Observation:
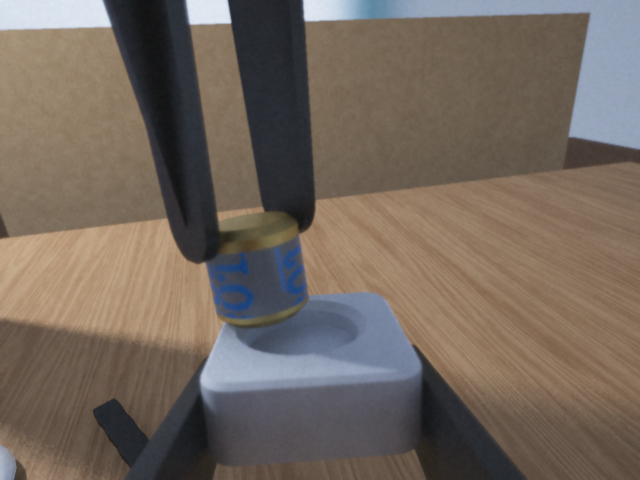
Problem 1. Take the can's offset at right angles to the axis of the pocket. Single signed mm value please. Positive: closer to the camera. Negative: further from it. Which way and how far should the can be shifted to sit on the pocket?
5.9

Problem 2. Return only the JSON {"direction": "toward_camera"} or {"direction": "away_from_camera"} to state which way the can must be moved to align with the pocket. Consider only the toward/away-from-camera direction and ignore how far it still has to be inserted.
{"direction": "toward_camera"}

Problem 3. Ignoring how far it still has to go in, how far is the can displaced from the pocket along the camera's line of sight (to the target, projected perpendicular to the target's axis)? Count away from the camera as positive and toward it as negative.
+5.9 mm

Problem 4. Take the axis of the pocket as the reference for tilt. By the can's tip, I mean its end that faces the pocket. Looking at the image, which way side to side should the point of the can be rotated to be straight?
Left

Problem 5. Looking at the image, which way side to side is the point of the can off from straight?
Right

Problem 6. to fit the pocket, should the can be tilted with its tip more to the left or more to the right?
left

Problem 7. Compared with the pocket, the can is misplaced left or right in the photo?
Left

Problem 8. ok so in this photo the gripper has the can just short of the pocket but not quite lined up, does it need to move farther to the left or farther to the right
farther to the right

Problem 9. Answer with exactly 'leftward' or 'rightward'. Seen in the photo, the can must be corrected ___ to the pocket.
rightward
